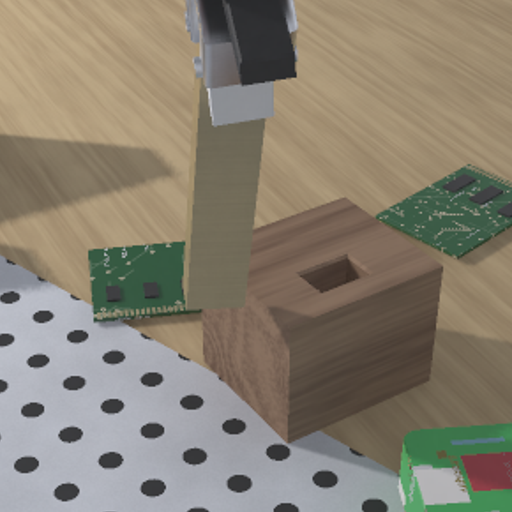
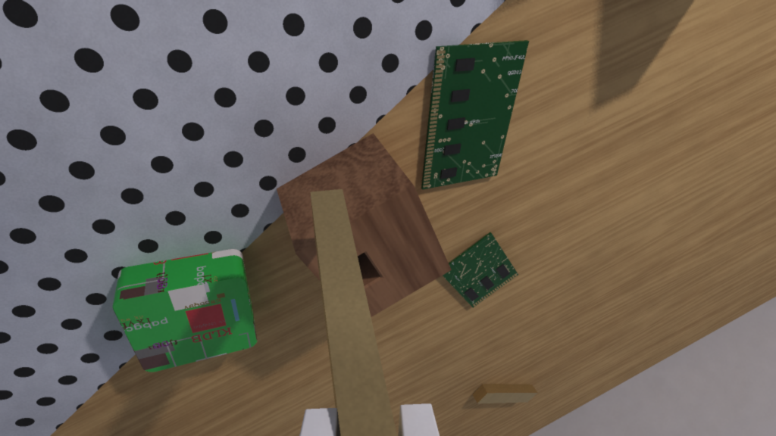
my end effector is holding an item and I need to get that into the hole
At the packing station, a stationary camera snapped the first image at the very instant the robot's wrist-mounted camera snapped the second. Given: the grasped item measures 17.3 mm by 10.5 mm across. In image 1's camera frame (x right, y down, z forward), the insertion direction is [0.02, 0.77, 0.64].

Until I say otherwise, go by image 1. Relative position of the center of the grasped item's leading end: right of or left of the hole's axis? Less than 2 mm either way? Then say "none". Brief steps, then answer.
Leading end at (213, 297), hole at (334, 272)
Gap along the axis ≈ 4.7 mm
Pushed straight in, it lands at (213, 309)
Its miss has a component of 120.6 px left
Scale that way ≈ 3.28 px/mm
Offset = 120.6 / 3.28 = 36.8 mm
Final answer: left
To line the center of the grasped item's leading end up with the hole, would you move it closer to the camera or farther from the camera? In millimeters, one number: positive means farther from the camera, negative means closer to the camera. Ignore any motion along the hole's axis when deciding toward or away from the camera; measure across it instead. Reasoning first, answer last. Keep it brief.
Image 1: leading end at (213, 297), hole at (334, 272)
Image 2: leading end at (327, 209), hole at (361, 273)
Let g be the gap along the axis, d the offset away from image 1's camera, and s the offset to the right in image 1
s ≈ -36.8 mm
In image 1 it looks -8.6 mm out along the axis: 0.83 g + 0.55 d + 0.03 s = -8.6
In image 2 it looks -1.6 mm across the axis (right is positive): 0.89 d - 0.45 s = -1.6
Solving: g = 4.5 mm, d = -20.4 mm
Final answer: 20.4
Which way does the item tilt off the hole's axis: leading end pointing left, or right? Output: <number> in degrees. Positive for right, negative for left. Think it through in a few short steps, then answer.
Leading end at (213, 297)
50 mm back along its center line: (224, 159)
If it were straight, that would be at (209, 144)
The difference has a component of 16.9 px right
At about 3.73 px/mm, that's 16.9 / 3.73 = 4.5 mm
Its rear end leans asin(4.5 / 50) = 5° that way, so its leading end points left
Final answer: -5
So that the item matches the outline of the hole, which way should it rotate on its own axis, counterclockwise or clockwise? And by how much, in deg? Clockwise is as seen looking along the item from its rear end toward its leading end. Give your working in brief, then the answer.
Across its leading end, its midline runs from (184, 298) to (242, 296)
Matched to the hole, that would run from (188, 306) to (237, 288)
So it's rolled about 24° clockwise
Final answer: counterclockwise, 24°
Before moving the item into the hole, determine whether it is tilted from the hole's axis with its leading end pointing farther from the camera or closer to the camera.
farther
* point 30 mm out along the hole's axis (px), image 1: (339, 188)
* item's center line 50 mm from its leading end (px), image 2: (348, 336)
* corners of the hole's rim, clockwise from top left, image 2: (340, 268), (364, 253), (381, 277), (358, 291)
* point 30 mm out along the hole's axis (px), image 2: (386, 328)
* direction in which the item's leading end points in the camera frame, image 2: [-0.22, -0.66, 0.72]
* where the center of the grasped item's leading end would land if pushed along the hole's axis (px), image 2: (324, 202)
